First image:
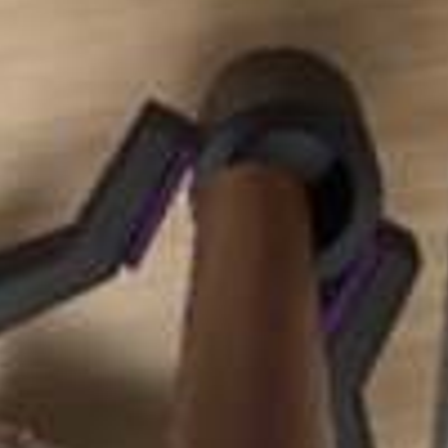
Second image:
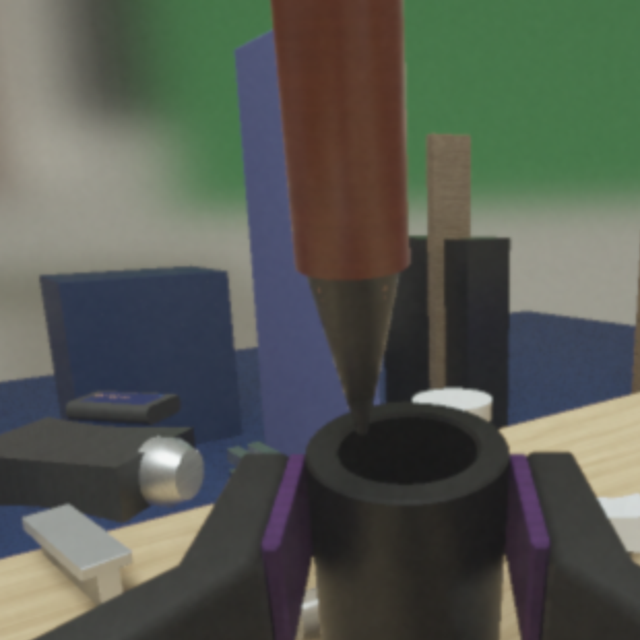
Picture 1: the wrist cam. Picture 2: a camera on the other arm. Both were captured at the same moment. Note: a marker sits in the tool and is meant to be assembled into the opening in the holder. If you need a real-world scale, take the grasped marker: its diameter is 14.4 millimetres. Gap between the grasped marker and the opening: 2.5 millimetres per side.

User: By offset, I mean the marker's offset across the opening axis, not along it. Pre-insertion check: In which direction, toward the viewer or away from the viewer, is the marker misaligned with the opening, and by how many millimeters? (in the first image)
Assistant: Toward the viewer, 5 mm
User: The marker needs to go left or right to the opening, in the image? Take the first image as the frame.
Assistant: Right
